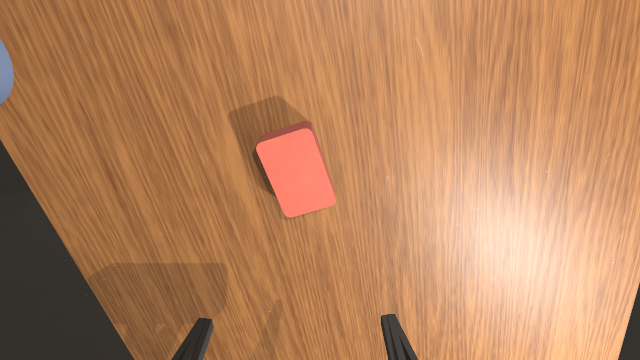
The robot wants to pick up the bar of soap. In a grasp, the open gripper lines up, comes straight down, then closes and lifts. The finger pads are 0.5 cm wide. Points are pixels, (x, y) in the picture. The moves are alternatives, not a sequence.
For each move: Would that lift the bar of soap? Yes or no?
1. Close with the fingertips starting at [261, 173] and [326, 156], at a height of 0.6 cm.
Yes
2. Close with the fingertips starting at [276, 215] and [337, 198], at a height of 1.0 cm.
No
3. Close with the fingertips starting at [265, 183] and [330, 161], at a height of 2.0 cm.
Yes
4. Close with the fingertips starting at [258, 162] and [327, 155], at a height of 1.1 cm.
Yes
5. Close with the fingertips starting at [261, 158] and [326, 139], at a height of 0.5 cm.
Yes
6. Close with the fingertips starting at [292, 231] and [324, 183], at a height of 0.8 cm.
No
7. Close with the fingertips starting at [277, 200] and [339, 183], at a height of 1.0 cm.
Yes
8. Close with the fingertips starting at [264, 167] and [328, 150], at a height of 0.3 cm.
Yes
